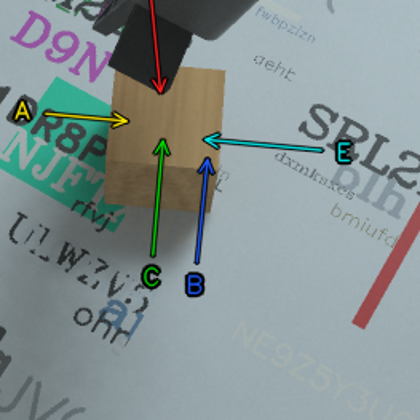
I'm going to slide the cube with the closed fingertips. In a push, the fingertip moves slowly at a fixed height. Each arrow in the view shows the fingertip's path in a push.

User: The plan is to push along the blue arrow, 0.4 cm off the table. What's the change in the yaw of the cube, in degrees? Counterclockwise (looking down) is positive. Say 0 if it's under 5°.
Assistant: 40
